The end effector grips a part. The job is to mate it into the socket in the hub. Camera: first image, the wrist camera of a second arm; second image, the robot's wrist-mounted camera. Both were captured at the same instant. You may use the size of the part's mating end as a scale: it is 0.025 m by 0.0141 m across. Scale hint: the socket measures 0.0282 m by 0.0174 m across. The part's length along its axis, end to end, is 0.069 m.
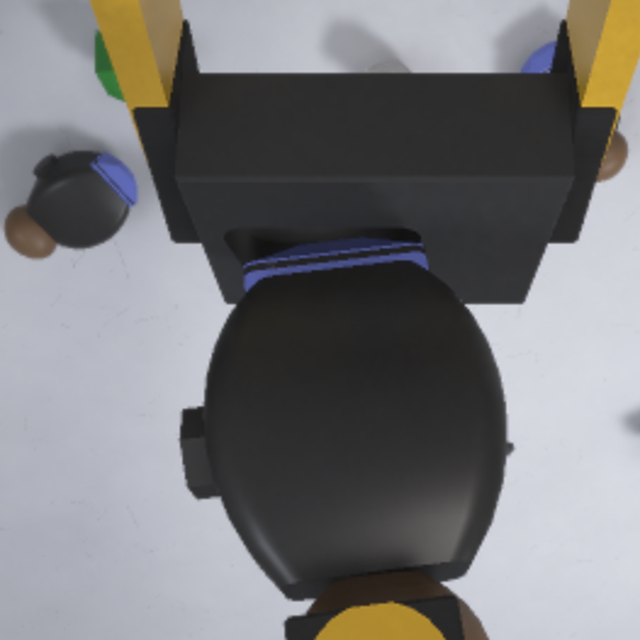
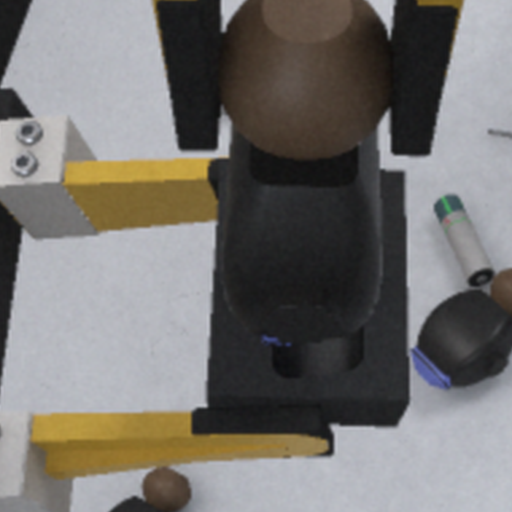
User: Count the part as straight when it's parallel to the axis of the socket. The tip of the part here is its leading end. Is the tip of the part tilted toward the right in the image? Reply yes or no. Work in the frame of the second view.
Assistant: yes
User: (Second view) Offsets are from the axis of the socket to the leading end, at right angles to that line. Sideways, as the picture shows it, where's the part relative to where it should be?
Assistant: Too far left
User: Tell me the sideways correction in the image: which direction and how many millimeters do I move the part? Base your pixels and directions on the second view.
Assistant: Right, 3.6 mm
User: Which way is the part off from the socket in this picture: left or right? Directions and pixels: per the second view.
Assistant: left
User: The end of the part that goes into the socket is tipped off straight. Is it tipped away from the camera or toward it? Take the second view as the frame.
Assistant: toward
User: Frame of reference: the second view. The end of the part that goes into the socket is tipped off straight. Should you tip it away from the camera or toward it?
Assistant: away
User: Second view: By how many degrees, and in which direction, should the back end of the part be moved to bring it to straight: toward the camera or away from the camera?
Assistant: 7°, toward the camera
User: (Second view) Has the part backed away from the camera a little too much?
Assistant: Yes
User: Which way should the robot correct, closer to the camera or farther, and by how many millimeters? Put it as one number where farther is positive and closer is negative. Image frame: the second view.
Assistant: -0.9 mm
